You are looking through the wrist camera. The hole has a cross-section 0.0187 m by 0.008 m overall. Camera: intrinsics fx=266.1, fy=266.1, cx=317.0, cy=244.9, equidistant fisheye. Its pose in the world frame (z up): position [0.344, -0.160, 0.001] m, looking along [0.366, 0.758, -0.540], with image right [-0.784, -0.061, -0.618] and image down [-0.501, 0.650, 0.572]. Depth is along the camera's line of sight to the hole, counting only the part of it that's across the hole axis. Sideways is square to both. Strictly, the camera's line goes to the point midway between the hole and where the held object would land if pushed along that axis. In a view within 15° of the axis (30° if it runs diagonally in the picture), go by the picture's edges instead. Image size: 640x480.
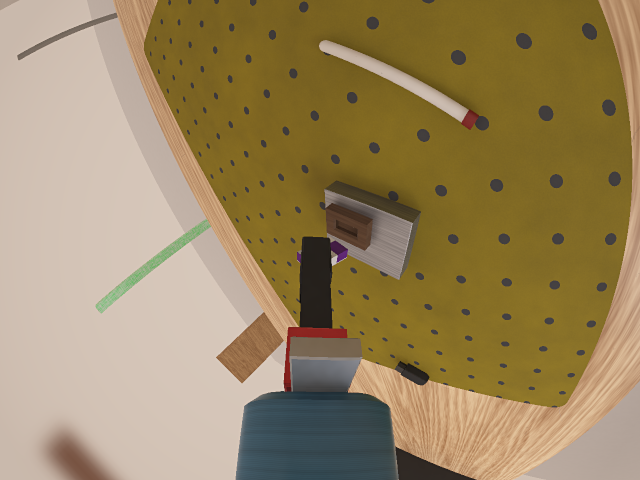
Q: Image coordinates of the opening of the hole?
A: [345, 229]
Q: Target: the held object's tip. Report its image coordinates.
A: [338, 246]
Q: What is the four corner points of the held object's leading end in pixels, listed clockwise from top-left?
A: [329, 236], [348, 249], [346, 257], [328, 244]
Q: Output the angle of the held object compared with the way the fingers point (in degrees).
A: 49°
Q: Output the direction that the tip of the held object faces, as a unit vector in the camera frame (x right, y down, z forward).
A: [0.75, -0.37, 0.54]
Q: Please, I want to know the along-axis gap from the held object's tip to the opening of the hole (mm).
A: 18 mm
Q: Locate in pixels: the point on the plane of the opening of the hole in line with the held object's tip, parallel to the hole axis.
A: [352, 232]
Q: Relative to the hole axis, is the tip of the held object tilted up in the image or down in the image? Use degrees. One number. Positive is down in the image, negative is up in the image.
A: 14
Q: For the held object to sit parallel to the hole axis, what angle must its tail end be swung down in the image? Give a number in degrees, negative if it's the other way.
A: 14
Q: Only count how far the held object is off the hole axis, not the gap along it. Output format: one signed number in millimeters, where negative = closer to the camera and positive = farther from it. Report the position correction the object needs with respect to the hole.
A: 3
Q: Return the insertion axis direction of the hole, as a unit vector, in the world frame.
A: [0.00, 0.00, -1.00]
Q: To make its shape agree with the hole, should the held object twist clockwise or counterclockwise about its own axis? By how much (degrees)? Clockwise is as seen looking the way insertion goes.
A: Counterclockwise, 1°
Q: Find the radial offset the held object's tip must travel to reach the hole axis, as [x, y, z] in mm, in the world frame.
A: [5.9, 0.7, 0.0]
